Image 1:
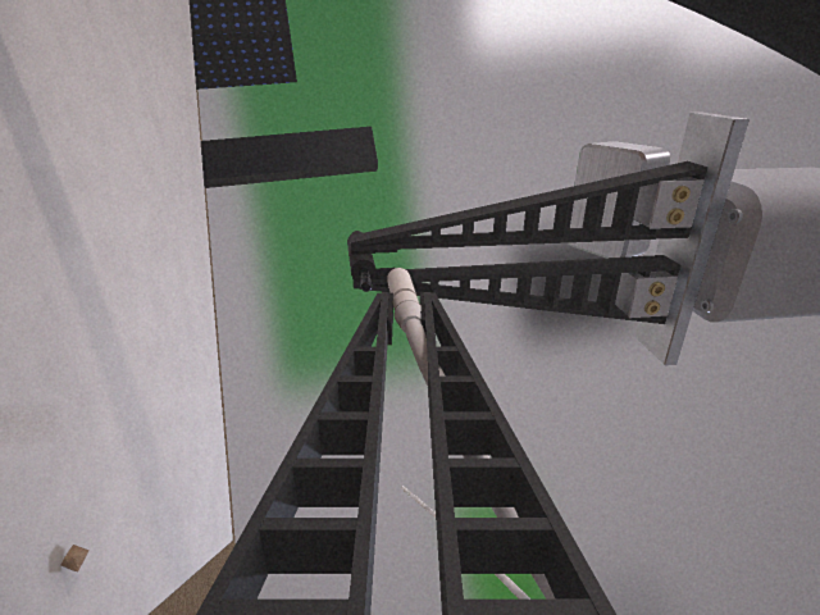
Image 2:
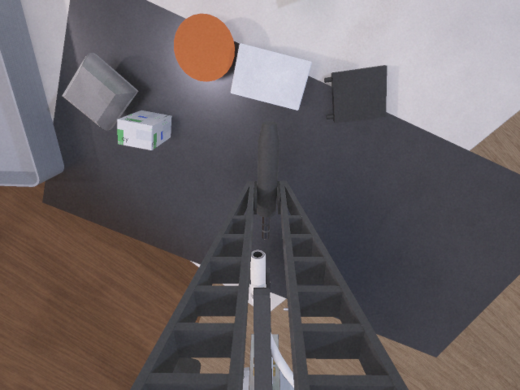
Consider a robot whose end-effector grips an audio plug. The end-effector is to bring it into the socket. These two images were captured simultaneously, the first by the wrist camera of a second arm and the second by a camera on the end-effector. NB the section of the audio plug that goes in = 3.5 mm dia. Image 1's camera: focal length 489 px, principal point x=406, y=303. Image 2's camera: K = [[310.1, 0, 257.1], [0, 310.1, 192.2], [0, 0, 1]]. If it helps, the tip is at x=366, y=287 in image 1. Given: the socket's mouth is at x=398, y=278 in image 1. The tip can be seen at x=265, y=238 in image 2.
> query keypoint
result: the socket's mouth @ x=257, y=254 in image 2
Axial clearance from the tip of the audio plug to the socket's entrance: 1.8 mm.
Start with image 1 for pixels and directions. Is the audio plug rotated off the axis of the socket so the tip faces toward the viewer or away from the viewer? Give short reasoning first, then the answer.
Tip at x=366, y=287
30 mm back along its center line: x=360, y=256
If it were straight, that would be at x=362, y=253
The difference has a component of 2.6 px away from the viewer
At about 2.56 px/mm, that's 2.6 / 2.56 = 1.0 mm
Its back end leans asin(1.0 / 30) = 2° that way, so its tip points toward the viewer
Answer: Toward
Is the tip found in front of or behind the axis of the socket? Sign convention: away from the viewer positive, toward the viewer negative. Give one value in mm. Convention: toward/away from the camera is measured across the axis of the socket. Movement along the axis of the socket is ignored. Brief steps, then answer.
Image 1: tip at x=366, y=287, socket at x=398, y=278
Image 2: tip at x=265, y=238, socket at x=257, y=254
Let g be the gap along the axis, d the offset away from image 1's camera, and s the offset to the right in image 1
s ≈ -10.3 mm
In image 1 it looks -0.2 mm out along the axis: 0.41 g - 0.91 d - 0.07 s = -0.2
In image 2 it looks 7.4 mm out along the axis: 0.78 g - 0.13 d - 0.61 s = 7.4
Solving: g = 1.7 mm, d = 1.8 mm
Answer: 1.8
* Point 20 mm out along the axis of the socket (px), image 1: x=391, y=254
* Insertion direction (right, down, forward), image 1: [0.13, 0.45, -0.89]
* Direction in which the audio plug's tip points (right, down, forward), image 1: [0.15, 0.41, -0.90]
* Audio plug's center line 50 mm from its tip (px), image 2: x=269, y=134
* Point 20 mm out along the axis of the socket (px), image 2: x=256, y=216
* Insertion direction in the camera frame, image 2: [0.02, 0.89, 0.46]
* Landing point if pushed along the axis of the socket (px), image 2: x=265, y=241
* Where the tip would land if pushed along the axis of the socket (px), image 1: x=366, y=289
